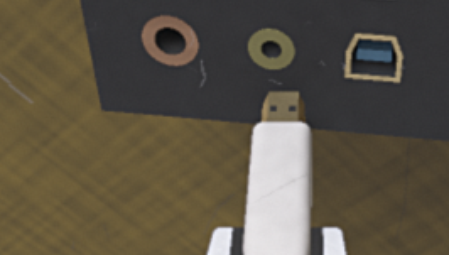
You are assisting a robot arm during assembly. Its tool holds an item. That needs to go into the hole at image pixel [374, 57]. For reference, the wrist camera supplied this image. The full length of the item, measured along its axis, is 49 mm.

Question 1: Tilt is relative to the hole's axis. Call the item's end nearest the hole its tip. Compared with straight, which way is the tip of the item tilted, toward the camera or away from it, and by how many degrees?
Away from the camera, 4.1°

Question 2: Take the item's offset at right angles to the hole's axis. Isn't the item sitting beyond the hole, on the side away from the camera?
Yes

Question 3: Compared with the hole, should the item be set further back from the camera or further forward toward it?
Further forward

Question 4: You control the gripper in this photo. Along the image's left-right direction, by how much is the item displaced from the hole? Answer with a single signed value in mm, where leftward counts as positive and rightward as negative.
+14.9 mm

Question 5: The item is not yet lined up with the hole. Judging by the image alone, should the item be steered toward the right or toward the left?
Toward the right

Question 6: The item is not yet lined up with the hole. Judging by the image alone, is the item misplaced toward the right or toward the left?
Toward the left

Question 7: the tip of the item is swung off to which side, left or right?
left

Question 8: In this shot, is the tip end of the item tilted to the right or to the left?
It's tilted to the left.

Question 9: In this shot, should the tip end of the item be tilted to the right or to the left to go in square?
It should be tilted to the right.
